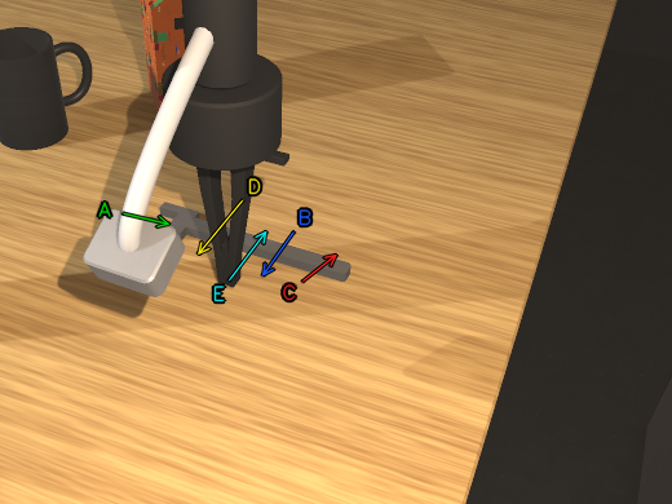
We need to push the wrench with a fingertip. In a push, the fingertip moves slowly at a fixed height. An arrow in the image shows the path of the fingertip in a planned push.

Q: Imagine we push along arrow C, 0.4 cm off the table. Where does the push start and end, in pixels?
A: From (302, 281) to (335, 255)

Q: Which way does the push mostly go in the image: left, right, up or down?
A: right

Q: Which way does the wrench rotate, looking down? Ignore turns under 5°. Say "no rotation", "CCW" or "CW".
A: CCW
